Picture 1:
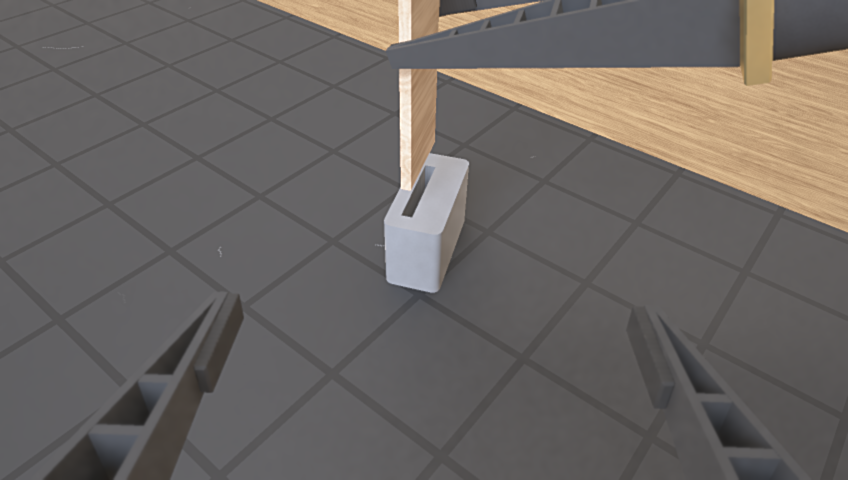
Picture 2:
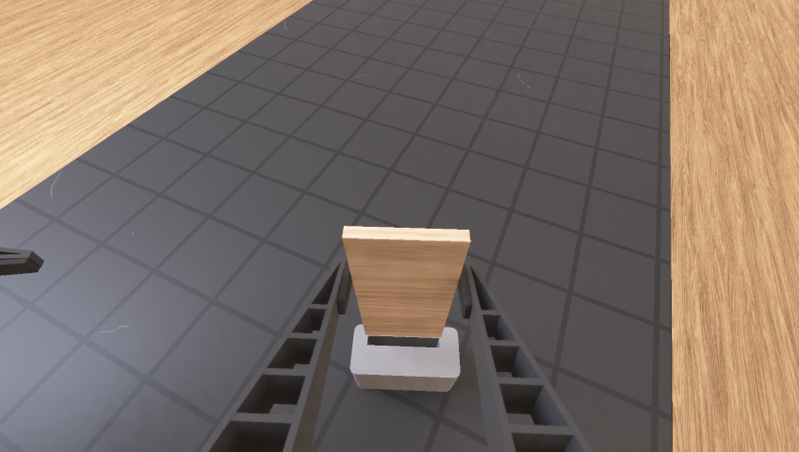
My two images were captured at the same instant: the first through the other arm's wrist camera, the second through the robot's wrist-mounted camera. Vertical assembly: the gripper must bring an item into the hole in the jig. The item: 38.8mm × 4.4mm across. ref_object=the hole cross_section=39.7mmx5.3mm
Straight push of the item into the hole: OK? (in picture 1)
Yes. It's lined up and straight, so guide it straight in.
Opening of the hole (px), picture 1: [419, 190]
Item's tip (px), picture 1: [418, 164]
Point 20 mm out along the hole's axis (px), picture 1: [419, 154]
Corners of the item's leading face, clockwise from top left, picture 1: [425, 140], [434, 142], [410, 191], [401, 189]
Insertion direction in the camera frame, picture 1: [-0.02, 0.73, 0.68]
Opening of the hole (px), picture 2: [403, 341]
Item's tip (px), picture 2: [403, 332]
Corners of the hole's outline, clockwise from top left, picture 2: [367, 335], [439, 338], [439, 347], [367, 345]
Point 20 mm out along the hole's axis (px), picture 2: [403, 329]
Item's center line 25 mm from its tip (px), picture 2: [403, 313]
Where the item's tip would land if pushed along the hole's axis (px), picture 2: [403, 341]
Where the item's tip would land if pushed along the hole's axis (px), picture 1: [418, 190]
